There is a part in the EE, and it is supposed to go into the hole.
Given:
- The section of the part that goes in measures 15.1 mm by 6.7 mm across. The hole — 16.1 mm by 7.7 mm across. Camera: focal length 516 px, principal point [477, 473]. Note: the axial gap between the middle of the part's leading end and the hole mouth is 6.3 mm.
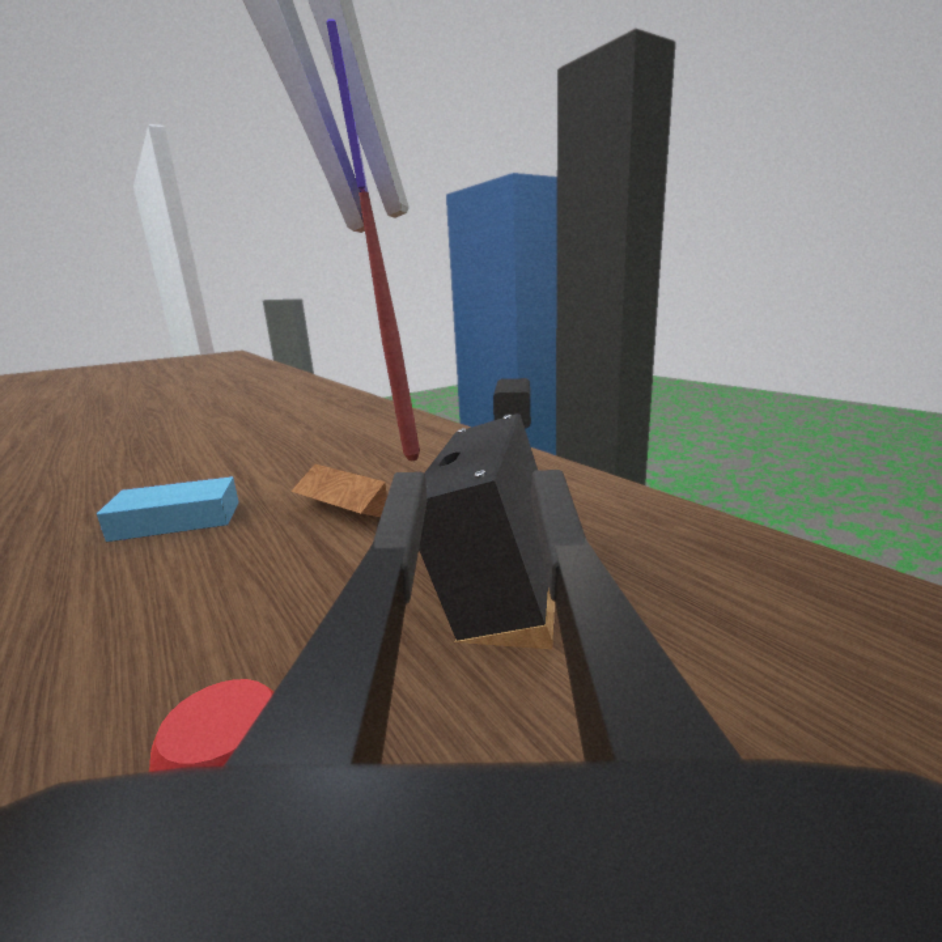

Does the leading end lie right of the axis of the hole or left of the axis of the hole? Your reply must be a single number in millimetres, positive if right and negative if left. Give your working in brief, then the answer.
Leading end at [412, 456], hole at [449, 458]
Gap along the axis ≈ 6.3 mm
Pushed straight in, it lands at [418, 470]
Its miss has a component of 33.6 px left
Scale that way ≈ 2.45 px/mm
Offset = 33.6 / 2.45 = 13.7 mm
Final answer: -13.7
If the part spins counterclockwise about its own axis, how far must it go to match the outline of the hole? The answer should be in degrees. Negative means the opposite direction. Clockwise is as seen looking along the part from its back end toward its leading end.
-18
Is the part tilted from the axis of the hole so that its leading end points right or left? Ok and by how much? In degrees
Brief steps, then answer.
Leading end at [412, 456]
50 mm back along its center line: [389, 331]
If it were straight, that would be at [365, 335]
The difference has a component of 24.7 px right
At about 2.72 px/mm, that's 24.7 / 2.72 = 9.1 mm
Its back end leans asin(9.1 / 50) = 10° that way, so its leading end points left
Final answer: Left, 10°
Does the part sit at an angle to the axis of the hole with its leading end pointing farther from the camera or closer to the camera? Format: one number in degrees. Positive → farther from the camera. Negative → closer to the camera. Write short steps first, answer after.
If it were straight, the part would be seen about 78° from end-on
It's seen about 67° from end-on
Its back end leans 78 - 67 = 11° closer to the camera, so its leading end points farther from the camera
Final answer: 11
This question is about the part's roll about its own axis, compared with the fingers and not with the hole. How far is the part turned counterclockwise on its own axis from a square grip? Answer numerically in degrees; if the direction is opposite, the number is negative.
17
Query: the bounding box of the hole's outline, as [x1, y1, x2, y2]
[438, 451, 460, 466]
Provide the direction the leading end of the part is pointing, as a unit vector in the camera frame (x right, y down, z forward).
[0.11, 0.90, 0.43]
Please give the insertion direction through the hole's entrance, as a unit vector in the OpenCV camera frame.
[0.32, 0.90, 0.28]
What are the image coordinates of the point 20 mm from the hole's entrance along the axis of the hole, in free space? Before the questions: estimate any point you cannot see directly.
[432, 413]
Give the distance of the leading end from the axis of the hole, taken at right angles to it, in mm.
13.7 mm
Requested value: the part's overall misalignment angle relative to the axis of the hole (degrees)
15°
